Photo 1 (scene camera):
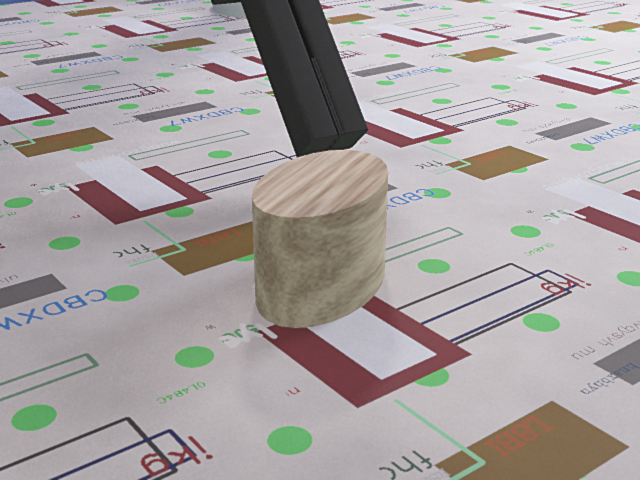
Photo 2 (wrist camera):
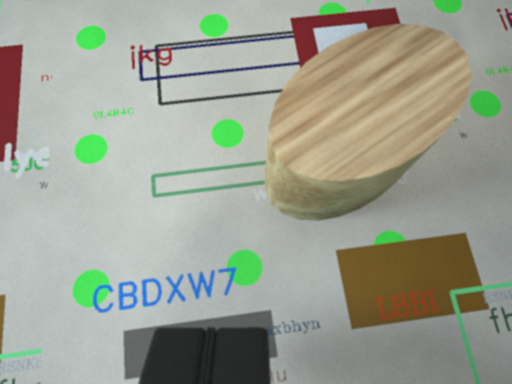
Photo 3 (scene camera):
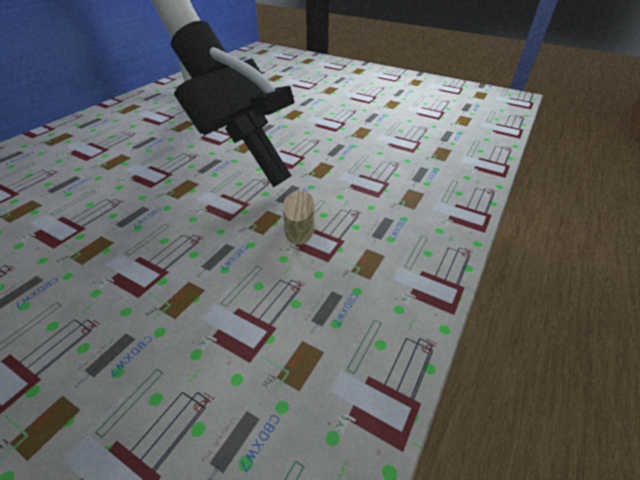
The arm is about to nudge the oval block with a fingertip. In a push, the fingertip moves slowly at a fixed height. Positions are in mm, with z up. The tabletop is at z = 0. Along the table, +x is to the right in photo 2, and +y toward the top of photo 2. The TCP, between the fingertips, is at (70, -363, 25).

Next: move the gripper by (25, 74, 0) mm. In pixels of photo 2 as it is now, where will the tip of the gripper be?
(297, 112)

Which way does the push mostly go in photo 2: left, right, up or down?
up

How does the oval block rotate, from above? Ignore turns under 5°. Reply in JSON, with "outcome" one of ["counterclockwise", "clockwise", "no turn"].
{"outcome": "clockwise"}
